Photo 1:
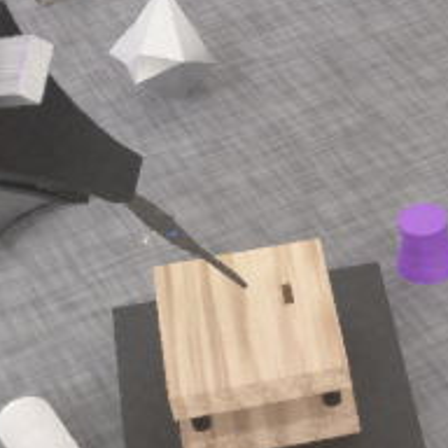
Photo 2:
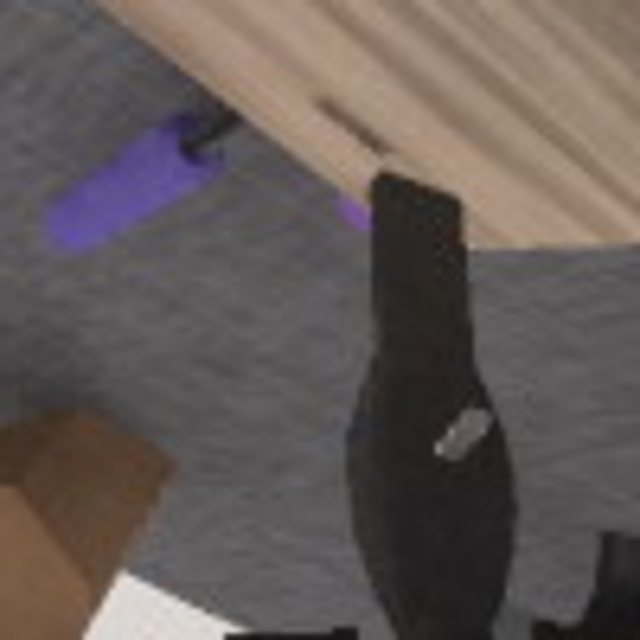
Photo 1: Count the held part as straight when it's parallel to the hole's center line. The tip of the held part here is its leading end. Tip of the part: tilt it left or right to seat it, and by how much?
Left by 33°

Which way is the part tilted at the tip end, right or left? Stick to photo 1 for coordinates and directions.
Right

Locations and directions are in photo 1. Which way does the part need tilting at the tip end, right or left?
Left

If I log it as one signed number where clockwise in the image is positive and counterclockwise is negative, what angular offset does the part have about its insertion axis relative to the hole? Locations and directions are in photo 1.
-23°

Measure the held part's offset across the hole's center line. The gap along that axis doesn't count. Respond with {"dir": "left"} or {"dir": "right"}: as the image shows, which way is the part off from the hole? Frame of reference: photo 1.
{"dir": "left"}

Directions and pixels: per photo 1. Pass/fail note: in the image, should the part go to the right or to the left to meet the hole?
To the right

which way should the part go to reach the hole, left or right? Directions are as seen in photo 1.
right

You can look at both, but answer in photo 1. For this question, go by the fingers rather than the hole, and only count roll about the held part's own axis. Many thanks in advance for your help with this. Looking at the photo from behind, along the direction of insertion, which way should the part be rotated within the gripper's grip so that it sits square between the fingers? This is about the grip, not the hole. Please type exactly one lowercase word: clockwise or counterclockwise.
counterclockwise

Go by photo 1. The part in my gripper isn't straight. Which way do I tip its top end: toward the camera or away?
Away from the camera.

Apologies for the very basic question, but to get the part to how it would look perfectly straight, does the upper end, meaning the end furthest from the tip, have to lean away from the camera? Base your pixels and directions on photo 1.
Yes
